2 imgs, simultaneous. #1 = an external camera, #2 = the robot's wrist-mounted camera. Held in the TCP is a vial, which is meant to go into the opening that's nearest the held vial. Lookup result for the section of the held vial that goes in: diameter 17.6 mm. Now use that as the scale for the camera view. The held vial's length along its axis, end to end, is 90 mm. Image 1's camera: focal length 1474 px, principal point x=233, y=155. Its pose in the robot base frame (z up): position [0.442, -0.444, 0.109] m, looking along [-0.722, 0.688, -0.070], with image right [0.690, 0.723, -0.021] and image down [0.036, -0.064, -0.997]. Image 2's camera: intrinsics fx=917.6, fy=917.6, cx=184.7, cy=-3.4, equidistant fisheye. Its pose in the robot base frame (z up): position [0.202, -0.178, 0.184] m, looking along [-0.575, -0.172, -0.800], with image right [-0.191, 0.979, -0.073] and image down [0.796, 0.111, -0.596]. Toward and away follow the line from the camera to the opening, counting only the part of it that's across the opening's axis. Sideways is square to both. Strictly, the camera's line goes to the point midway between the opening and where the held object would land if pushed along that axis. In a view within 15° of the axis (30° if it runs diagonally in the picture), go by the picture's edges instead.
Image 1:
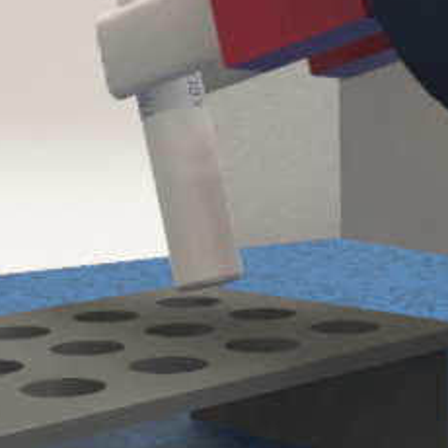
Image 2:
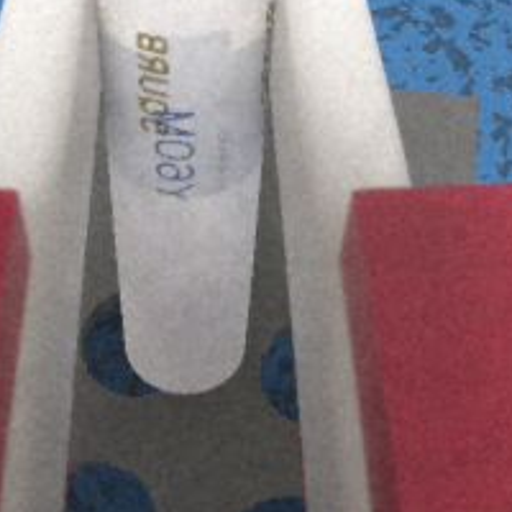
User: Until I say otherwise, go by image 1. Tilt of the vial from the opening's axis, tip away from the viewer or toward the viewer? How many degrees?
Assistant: 13° toward
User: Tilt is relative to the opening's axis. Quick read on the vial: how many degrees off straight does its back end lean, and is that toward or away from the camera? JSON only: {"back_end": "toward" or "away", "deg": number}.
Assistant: {"back_end": "away", "deg": 13}
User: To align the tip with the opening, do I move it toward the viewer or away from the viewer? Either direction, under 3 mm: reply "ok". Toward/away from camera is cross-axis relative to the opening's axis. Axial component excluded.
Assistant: toward
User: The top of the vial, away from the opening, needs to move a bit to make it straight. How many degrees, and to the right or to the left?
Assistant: 10° to the right
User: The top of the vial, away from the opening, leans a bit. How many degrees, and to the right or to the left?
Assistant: 10° to the left
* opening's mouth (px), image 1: x=179, y=329
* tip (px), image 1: x=210, y=285
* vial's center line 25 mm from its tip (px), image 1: x=190, y=189
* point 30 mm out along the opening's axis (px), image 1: x=176, y=210
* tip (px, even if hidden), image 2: x=185, y=345
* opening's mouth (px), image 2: x=135, y=342
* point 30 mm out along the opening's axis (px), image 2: x=107, y=283
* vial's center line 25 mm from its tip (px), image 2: x=185, y=244
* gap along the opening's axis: 10 mm
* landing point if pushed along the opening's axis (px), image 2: x=189, y=362
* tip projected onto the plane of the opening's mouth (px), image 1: x=211, y=325
